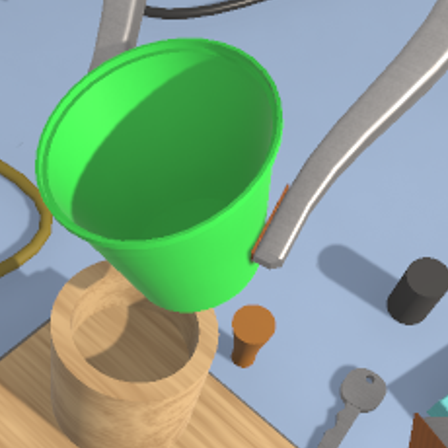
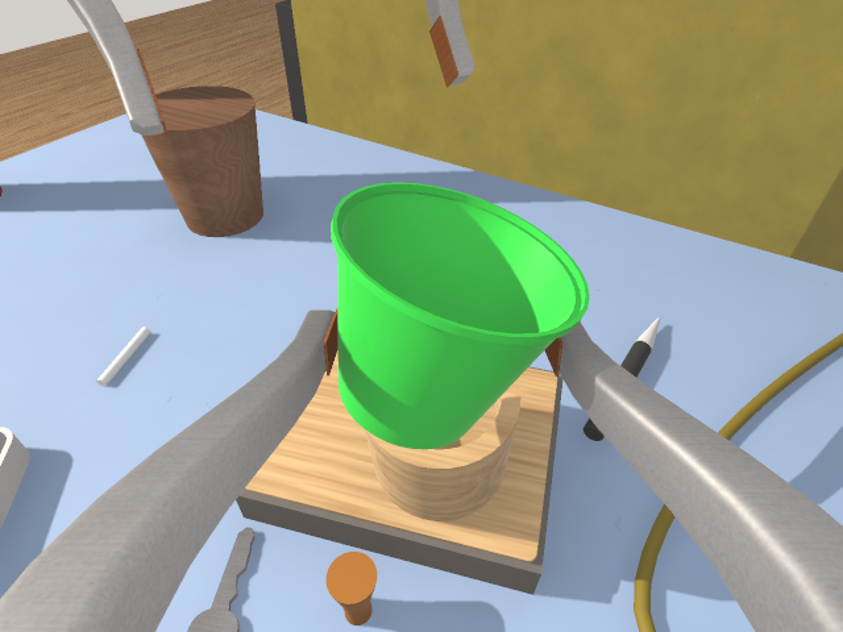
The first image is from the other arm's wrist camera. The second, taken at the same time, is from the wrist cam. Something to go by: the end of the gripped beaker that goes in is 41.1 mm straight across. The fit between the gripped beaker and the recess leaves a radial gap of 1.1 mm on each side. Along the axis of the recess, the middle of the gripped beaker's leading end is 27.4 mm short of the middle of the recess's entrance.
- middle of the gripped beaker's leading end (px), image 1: (195, 253)
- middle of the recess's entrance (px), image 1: (135, 325)
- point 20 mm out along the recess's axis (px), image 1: (142, 290)
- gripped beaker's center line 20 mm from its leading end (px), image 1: (180, 212)
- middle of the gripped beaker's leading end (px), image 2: (408, 391)
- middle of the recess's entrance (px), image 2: (439, 391)
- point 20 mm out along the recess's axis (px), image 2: (439, 359)
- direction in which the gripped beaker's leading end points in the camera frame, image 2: [-0.28, 0.75, 0.60]
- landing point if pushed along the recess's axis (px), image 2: (412, 433)
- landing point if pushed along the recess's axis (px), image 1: (181, 304)
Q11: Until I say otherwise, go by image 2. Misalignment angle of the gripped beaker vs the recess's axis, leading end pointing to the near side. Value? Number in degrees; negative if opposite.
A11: 13
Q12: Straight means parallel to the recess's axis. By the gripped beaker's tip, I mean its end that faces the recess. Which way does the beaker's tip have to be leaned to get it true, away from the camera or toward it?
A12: Away
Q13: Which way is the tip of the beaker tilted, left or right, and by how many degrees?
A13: Left, 18 degrees
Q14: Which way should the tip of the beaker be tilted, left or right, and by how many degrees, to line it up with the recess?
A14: Right, 18 degrees
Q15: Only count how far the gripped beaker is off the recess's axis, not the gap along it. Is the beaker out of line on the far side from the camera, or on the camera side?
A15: On the camera side, 16 mm.
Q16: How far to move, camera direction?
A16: 16 mm away from the camera.
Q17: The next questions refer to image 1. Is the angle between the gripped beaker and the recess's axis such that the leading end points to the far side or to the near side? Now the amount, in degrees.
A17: 8° to the far side
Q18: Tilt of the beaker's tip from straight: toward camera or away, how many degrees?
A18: Away, 8°
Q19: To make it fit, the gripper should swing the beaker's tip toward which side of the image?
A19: Left
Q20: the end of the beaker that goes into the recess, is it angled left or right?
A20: right
